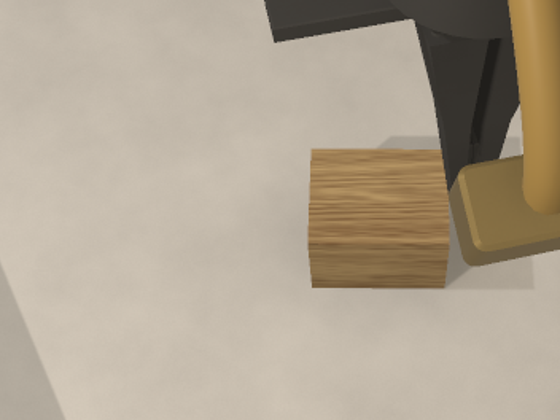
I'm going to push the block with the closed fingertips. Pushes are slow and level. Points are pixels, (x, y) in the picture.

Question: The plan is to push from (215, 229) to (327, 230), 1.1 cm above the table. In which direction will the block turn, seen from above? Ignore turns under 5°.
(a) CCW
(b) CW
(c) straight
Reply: c

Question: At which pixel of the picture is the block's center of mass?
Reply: (378, 219)

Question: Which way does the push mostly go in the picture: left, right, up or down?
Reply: right
